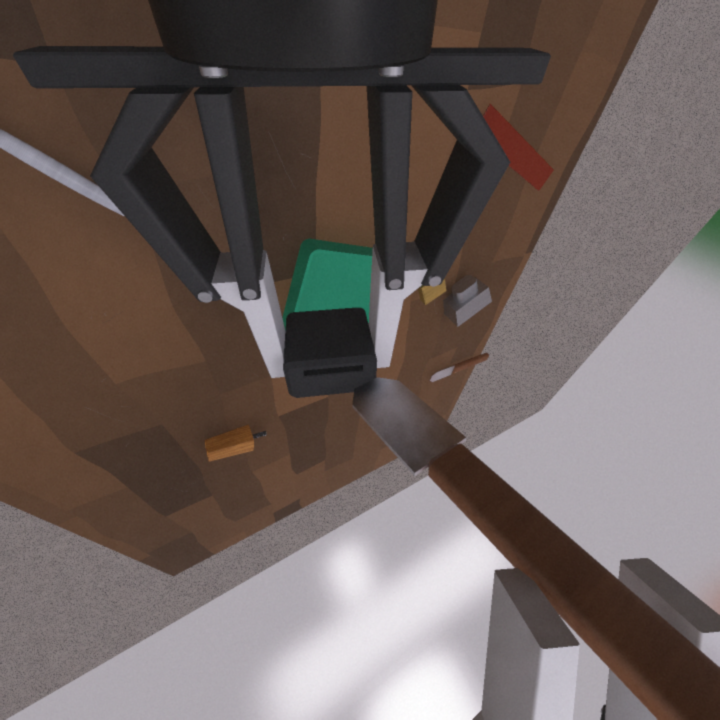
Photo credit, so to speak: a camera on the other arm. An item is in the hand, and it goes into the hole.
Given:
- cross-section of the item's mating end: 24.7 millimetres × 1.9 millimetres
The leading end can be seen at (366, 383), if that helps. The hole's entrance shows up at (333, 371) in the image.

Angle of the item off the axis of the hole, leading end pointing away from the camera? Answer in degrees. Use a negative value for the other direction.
7
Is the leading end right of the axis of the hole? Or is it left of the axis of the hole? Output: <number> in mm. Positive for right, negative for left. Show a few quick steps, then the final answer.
Leading end at (366, 383), hole at (333, 371)
Gap along the axis ≈ 2.9 mm
Pushed straight in, it lands at (365, 378)
Its miss has a component of 30.0 px right
Scale that way ≈ 2.21 px/mm
Offset = 30.0 / 2.21 = 13.6 mm
Answer: 13.6
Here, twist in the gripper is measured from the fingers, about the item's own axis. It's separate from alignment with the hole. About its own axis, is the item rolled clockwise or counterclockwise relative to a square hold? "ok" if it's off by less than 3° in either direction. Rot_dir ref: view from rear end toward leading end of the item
Counterclockwise
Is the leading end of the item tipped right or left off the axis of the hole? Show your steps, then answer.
Leading end at (366, 383)
50 mm back along its center line: (447, 461)
If it were straight, that would be at (387, 494)
The difference has a component of 64.3 px right
At about 2.9 px/mm, that's 64.3 / 2.9 = 22.2 mm
Its rear end leans asin(22.2 / 50) = 26° that way, so its leading end points left
Answer: Left
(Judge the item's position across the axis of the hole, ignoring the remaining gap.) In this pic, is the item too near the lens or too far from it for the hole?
Too far
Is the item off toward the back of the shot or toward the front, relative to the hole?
Toward the back
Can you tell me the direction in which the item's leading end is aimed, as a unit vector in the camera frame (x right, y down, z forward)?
[-0.55, -0.46, 0.70]
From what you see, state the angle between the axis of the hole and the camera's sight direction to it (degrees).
47°
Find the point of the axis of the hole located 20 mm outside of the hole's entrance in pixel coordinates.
(337, 407)
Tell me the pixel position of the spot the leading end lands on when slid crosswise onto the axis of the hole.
(334, 376)
